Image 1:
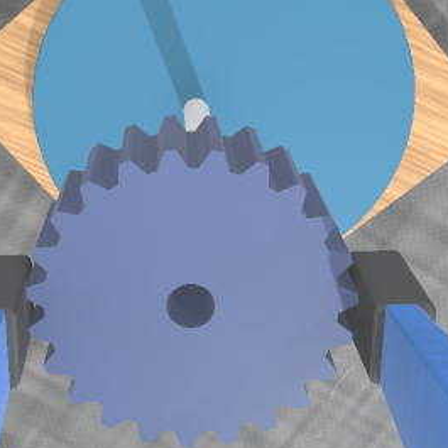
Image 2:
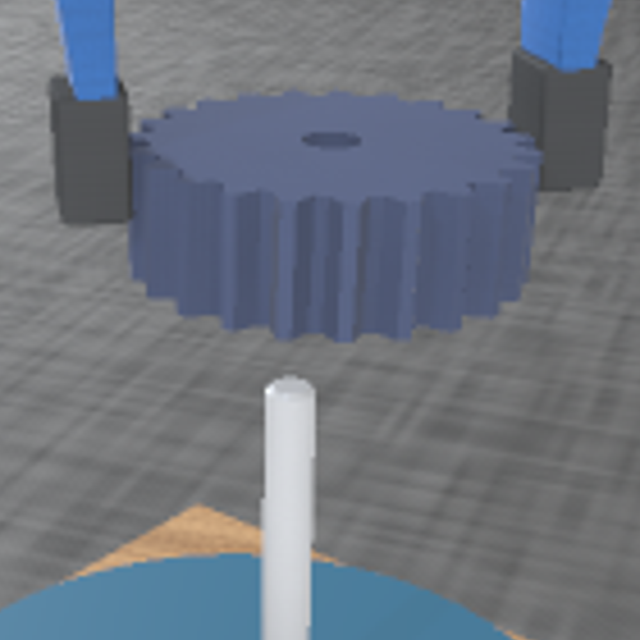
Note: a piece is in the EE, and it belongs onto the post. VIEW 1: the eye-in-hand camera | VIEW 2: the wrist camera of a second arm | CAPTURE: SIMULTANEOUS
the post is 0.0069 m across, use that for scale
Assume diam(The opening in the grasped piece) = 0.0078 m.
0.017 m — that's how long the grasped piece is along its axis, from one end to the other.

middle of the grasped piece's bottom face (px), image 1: (187, 253)
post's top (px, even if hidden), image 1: (211, 197)
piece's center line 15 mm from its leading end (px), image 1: (190, 298)
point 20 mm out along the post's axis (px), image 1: (219, 246)
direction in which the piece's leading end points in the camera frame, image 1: [0.02, -0.23, 0.97]
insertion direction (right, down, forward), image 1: [0.01, -0.24, 0.97]
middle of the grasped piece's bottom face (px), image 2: (325, 264)
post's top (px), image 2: (290, 385)
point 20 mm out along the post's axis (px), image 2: (293, 246)
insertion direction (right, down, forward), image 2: [0.01, 0.90, 0.43]
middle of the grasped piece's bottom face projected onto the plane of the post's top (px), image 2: (322, 372)
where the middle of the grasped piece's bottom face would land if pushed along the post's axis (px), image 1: (184, 214)
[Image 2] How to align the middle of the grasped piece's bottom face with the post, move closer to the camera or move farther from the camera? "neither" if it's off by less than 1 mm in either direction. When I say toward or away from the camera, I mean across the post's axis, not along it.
closer
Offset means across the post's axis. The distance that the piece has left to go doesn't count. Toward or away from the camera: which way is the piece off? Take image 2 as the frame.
Away from the camera
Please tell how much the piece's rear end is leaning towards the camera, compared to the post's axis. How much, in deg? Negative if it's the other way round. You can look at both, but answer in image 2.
0
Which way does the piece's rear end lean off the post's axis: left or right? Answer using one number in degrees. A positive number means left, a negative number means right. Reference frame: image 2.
-1
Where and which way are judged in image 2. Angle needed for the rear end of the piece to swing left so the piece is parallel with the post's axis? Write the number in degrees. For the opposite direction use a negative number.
1
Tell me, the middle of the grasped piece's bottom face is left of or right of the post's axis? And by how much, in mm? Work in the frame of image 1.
left, 5.7 mm
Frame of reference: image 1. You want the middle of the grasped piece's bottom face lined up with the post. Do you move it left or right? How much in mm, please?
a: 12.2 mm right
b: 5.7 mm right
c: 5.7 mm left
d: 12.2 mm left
b
